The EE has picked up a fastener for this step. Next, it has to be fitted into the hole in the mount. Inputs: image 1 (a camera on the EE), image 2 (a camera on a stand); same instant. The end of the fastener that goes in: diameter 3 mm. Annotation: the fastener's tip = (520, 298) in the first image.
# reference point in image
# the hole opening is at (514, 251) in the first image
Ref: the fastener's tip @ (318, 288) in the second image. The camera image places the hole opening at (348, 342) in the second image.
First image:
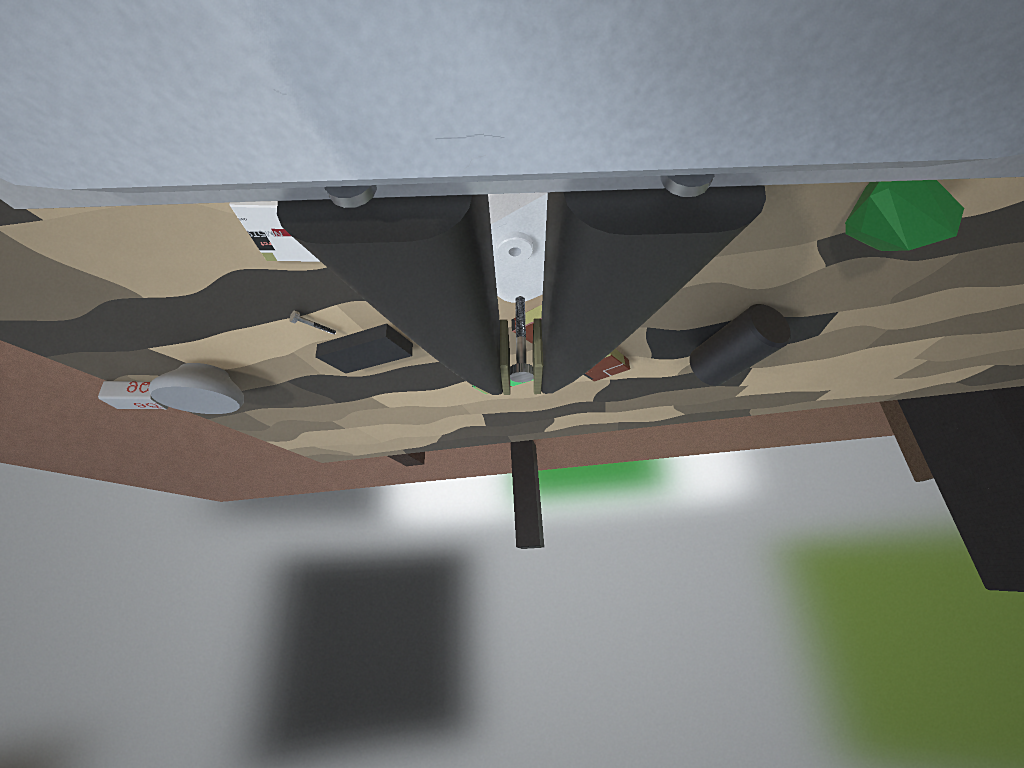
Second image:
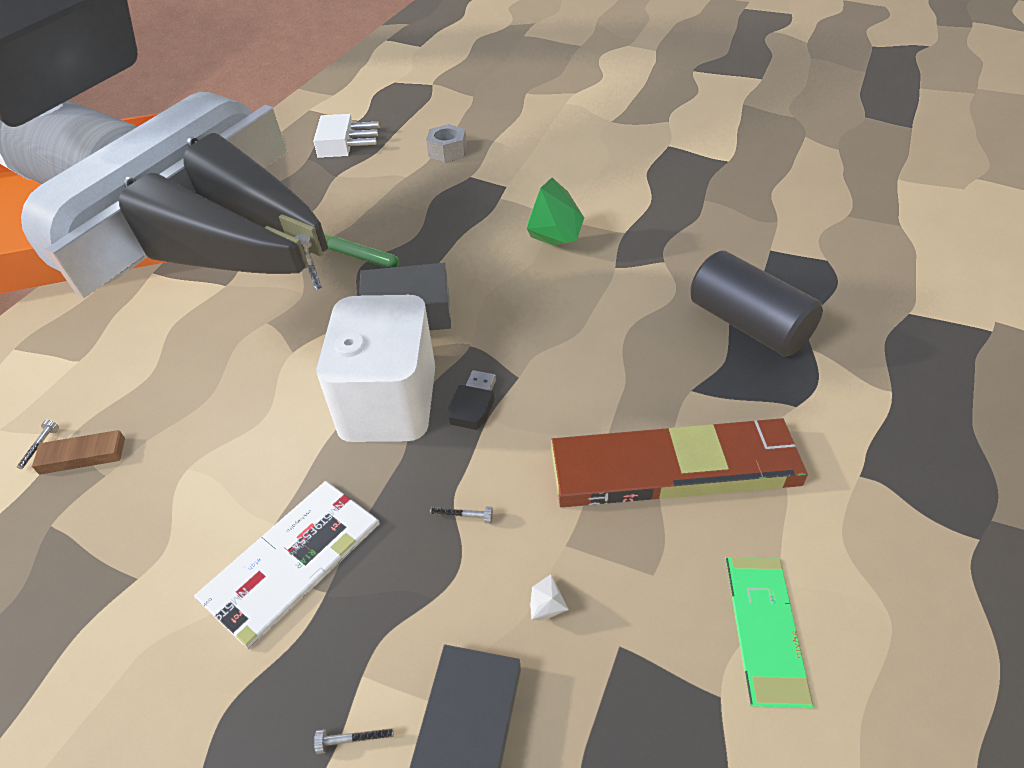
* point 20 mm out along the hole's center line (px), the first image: (518, 299)
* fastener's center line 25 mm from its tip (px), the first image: (521, 373)
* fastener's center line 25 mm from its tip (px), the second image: (302, 241)
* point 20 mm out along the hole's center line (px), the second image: (339, 308)
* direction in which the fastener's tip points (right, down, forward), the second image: [0.06, 0.64, 0.76]
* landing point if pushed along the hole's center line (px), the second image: (332, 334)
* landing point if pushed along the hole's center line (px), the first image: (514, 230)

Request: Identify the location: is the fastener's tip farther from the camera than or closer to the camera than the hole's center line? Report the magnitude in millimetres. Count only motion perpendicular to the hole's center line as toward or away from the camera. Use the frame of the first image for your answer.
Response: closer, 9.9 mm

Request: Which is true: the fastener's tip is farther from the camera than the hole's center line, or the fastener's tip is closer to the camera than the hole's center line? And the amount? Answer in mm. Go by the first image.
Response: closer, 9.9 mm

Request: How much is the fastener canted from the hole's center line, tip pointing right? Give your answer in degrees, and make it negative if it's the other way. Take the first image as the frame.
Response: +2.7

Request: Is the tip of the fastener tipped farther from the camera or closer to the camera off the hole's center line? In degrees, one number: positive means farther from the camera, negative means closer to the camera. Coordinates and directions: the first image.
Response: -0.6

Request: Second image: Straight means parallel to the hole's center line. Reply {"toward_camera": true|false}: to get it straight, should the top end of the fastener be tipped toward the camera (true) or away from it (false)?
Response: {"toward_camera": false}

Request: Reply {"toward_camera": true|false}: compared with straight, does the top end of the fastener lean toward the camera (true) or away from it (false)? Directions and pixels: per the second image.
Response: {"toward_camera": true}
